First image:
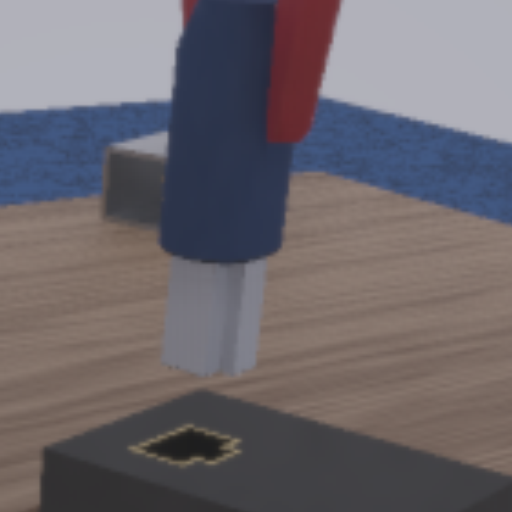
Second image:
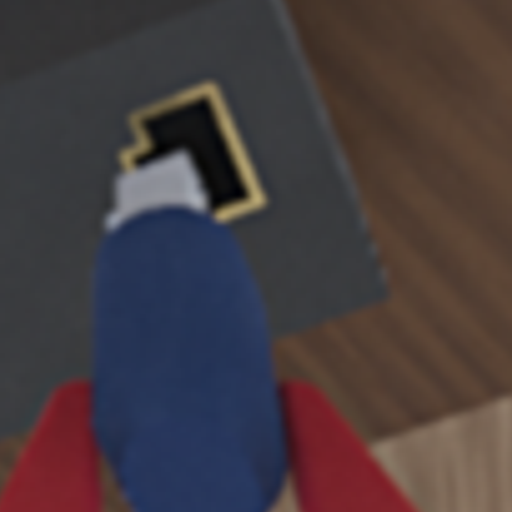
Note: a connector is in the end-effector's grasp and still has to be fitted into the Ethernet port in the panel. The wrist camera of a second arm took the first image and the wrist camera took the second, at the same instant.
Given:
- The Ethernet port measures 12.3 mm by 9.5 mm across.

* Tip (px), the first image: [208, 362]
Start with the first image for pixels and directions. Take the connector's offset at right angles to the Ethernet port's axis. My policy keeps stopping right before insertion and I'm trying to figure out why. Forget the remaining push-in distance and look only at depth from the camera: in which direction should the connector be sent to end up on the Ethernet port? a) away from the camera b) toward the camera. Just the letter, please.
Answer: a
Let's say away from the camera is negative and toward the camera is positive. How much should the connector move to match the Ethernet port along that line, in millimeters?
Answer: -2 mm
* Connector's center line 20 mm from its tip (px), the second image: [181, 319]
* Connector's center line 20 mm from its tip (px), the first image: [224, 209]
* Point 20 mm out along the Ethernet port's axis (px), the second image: [210, 248]
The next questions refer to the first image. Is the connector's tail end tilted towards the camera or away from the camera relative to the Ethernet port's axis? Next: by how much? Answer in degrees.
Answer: 1 deg towards
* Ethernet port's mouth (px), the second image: [196, 159]
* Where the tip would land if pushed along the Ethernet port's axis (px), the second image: [168, 165]
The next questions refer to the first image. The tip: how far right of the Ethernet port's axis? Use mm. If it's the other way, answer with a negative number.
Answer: 2
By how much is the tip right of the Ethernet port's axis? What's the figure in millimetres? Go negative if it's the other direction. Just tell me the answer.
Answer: 2
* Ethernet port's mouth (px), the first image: [185, 445]
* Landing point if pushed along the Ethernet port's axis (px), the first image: [200, 451]
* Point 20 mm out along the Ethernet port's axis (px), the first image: [197, 297]
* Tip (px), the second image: [174, 217]
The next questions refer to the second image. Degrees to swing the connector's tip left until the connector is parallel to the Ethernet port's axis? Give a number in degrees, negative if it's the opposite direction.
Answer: 1
